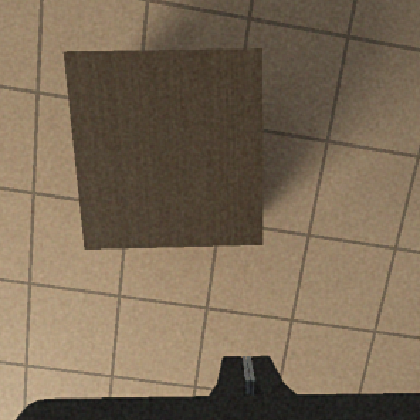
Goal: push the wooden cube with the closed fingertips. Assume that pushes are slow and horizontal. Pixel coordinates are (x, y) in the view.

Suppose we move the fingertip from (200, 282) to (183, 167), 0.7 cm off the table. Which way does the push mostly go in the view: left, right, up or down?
up

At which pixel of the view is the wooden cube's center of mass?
(177, 158)

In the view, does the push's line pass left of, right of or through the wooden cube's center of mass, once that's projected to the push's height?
Through it

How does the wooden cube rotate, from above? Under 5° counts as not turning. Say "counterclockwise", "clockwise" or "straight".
straight
